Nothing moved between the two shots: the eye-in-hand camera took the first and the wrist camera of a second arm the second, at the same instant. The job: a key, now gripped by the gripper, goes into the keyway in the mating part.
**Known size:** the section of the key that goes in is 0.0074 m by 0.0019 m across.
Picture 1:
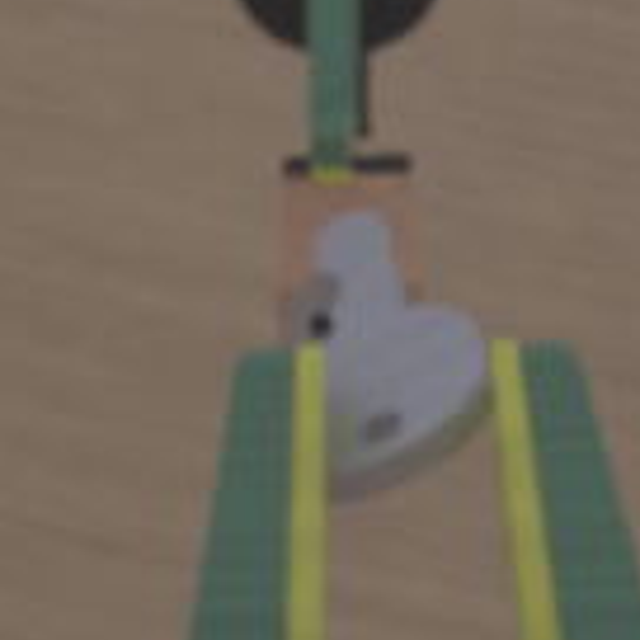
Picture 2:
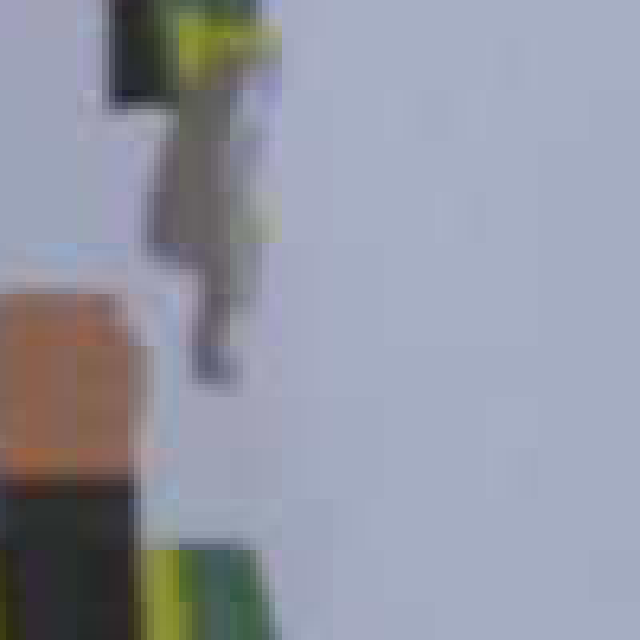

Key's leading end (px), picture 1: (346, 223)
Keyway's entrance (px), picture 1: (350, 324)
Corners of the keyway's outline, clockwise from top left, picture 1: (309, 314), (389, 311), (390, 334), (310, 336)
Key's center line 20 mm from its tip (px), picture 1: (366, 330)
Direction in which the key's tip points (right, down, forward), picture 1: [-0.09, -0.29, 0.95]
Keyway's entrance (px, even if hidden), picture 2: (55, 380)
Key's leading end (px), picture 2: (225, 375)
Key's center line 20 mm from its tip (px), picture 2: (215, 219)
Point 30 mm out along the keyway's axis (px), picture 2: (44, 184)
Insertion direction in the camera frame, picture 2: [-0.01, 0.37, -0.93]
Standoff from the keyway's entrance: 0 mm
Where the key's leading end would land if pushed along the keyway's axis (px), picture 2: (226, 377)
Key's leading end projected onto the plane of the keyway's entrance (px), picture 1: (346, 222)

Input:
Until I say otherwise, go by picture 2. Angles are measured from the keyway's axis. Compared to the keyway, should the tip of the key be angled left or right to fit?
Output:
Right.

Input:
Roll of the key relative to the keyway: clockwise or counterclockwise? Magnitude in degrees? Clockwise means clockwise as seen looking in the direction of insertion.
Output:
23.3° counterclockwise

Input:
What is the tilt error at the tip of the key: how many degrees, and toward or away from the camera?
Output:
4.5° away from the camera

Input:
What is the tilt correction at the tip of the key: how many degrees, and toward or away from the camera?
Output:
4.5° toward the camera

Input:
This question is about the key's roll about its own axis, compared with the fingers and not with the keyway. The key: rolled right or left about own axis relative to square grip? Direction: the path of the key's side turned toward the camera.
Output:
Right

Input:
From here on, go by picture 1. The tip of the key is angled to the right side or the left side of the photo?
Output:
It is angled to the left side.

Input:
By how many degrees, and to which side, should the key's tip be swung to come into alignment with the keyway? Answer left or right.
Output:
4.8 degrees, right

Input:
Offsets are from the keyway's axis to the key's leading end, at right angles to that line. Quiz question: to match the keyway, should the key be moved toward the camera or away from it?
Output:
Away from it

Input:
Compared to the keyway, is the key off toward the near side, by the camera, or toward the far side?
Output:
Toward the near side, 12 mm.
